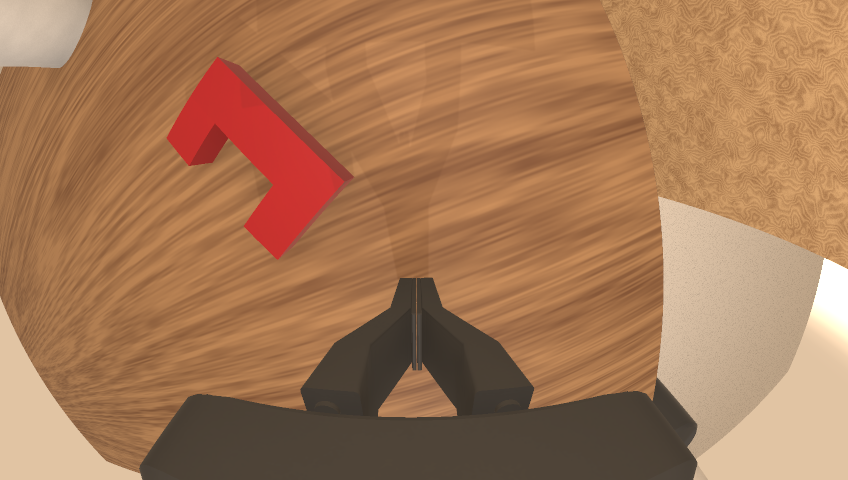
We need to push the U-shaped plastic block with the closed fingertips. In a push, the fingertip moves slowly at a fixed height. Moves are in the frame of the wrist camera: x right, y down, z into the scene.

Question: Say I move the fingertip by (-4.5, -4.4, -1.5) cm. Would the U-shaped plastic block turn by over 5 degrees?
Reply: No.
